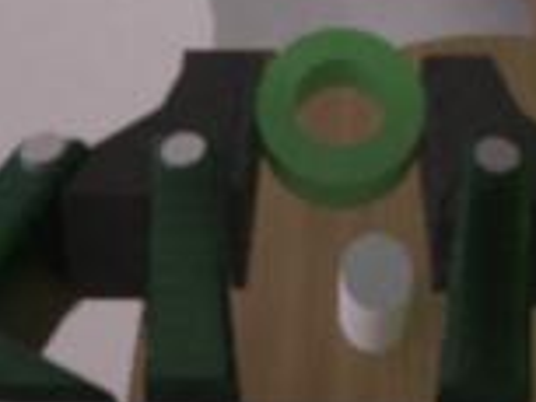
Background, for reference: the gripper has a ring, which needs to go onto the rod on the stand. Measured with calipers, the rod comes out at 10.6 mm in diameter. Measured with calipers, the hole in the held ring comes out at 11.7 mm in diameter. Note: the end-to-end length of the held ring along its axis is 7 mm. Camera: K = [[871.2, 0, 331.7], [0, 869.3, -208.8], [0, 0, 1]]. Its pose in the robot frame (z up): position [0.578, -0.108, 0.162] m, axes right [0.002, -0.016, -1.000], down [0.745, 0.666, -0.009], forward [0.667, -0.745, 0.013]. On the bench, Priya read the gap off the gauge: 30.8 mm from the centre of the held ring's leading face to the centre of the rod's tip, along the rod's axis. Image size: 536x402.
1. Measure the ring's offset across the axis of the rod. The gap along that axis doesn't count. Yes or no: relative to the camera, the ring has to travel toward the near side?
Yes

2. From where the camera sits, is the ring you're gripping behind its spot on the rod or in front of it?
Behind

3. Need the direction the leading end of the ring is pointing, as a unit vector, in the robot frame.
[1.00, 0.00, 0.00]

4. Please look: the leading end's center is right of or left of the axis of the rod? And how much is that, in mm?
Left, 6 mm

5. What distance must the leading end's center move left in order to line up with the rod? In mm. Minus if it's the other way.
-6

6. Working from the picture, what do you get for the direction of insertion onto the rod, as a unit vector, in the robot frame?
[1.00, 0.00, 0.00]

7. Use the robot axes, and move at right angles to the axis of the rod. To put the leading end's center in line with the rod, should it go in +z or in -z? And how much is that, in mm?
-z, 6 mm

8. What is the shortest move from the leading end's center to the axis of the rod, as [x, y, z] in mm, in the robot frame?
[0.0, 6.3, -5.6]

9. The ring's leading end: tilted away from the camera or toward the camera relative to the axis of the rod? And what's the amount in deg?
0 deg

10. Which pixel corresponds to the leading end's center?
(340, 128)

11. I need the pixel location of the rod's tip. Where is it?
(376, 271)

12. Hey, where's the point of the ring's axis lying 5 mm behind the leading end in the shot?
(340, 108)

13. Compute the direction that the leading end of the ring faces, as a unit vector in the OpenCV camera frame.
[0.00, 0.75, 0.67]

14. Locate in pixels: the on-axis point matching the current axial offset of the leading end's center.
(384, 177)

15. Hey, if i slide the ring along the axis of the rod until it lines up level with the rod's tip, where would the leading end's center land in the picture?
(339, 226)
